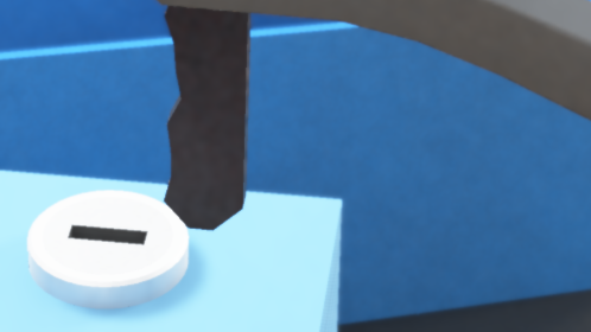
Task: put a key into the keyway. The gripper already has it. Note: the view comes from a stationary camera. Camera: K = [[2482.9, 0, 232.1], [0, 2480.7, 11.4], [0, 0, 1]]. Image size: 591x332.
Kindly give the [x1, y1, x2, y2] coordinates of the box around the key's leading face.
[188, 214, 216, 230]

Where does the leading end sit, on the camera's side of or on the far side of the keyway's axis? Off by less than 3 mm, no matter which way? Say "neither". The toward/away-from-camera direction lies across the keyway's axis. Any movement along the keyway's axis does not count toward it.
camera's side

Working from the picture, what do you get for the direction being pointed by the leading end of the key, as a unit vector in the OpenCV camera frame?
[-0.02, 0.85, 0.52]

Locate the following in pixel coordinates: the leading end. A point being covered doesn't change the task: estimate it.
(202, 222)

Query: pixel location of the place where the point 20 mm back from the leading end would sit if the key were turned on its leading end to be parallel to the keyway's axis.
(202, 51)

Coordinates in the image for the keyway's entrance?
(107, 235)

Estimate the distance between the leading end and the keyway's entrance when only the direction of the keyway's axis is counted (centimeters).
1.64 cm

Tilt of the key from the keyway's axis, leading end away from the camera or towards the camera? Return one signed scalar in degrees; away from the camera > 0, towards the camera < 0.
0

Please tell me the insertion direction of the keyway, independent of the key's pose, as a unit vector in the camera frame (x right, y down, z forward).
[-0.01, 0.86, 0.52]

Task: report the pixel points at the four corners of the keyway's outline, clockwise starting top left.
(71, 224), (148, 231), (144, 245), (67, 238)

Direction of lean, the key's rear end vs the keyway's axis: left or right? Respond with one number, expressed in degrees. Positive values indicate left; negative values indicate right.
-1

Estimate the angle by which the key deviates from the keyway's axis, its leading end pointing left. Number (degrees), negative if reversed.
+1

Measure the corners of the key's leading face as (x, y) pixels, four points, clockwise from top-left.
(191, 214), (216, 216), (213, 230), (188, 228)

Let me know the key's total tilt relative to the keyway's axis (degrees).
1°
